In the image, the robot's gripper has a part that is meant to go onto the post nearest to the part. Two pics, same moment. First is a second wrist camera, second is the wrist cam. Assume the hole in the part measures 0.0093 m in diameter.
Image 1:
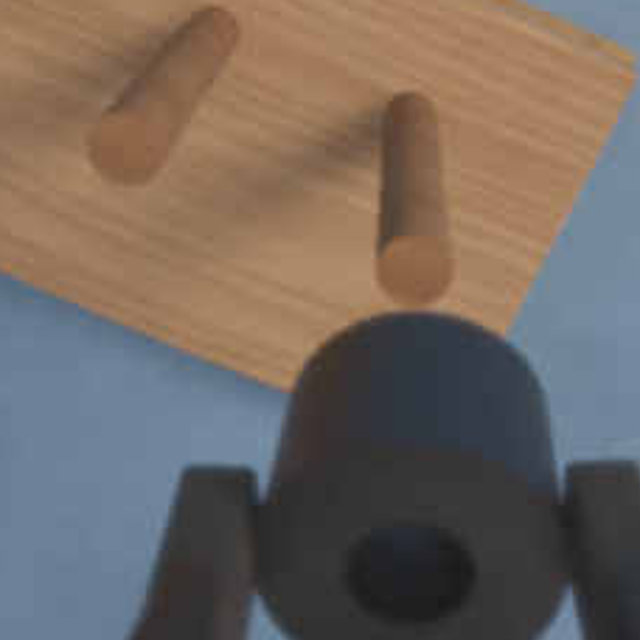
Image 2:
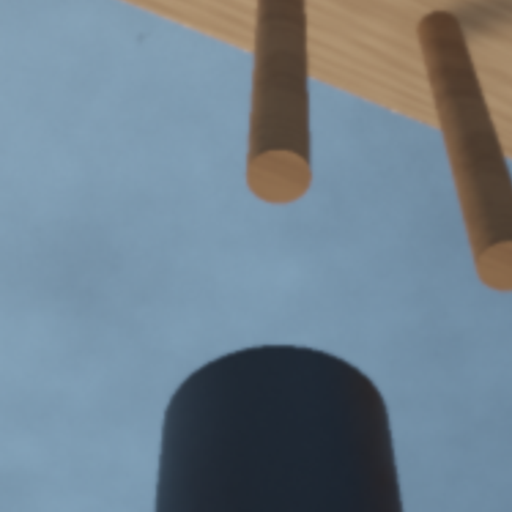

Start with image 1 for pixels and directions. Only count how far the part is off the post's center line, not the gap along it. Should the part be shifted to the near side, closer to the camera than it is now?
No
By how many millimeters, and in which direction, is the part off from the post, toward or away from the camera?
1 mm toward the camera
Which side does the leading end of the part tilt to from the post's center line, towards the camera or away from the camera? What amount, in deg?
0 degrees
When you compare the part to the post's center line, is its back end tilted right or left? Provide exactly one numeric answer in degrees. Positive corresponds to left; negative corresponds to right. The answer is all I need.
2
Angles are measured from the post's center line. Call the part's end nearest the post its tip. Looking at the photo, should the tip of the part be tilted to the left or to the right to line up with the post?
To the left.
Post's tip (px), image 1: (414, 271)
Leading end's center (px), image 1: (417, 425)
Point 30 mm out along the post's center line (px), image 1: (418, 405)
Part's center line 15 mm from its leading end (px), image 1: (412, 528)
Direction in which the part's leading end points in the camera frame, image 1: [0.01, -0.26, 0.97]
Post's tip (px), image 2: (278, 177)
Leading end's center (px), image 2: (276, 427)
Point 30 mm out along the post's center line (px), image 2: (275, 372)
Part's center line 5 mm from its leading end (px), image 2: (277, 477)
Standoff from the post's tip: 35 mm
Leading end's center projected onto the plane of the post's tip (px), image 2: (279, 183)
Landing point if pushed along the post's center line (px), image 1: (413, 262)
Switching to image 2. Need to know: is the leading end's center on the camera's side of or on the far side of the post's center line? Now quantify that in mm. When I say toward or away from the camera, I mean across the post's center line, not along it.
1 mm to the far side
